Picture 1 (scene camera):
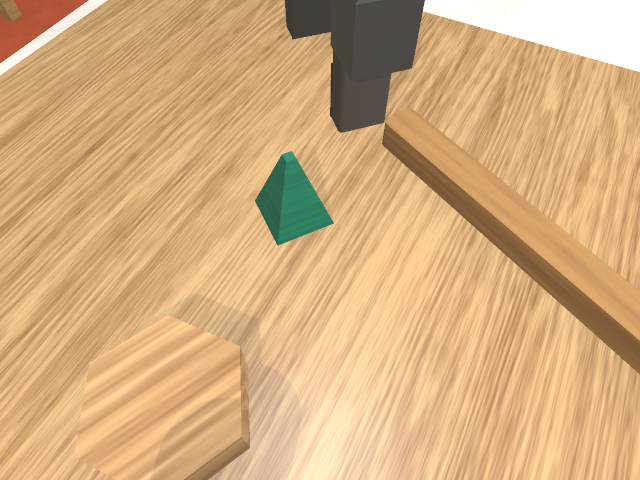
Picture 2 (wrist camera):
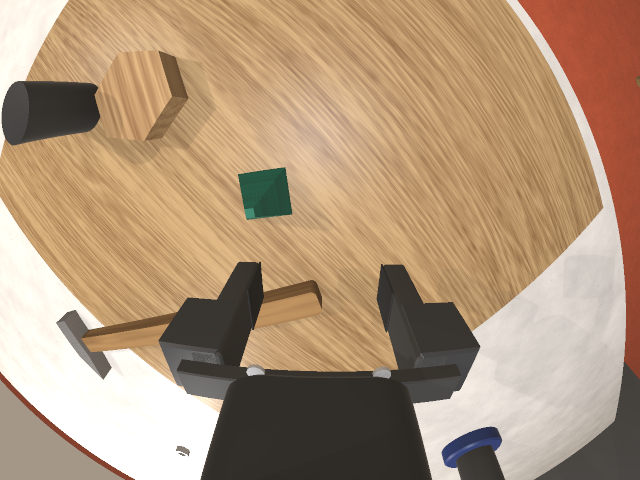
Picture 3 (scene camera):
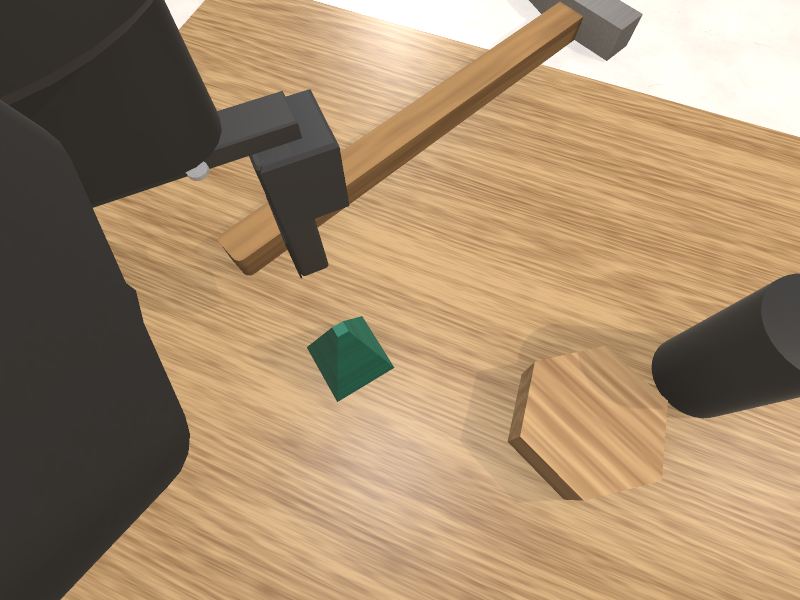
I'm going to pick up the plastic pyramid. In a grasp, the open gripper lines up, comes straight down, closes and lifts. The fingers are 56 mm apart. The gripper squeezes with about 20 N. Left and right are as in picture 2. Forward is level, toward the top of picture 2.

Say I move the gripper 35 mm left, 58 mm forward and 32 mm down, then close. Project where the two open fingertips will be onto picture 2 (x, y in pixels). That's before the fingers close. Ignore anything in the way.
(205, 155) and (307, 152)

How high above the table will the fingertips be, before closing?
17 mm

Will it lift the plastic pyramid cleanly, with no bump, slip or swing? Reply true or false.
false
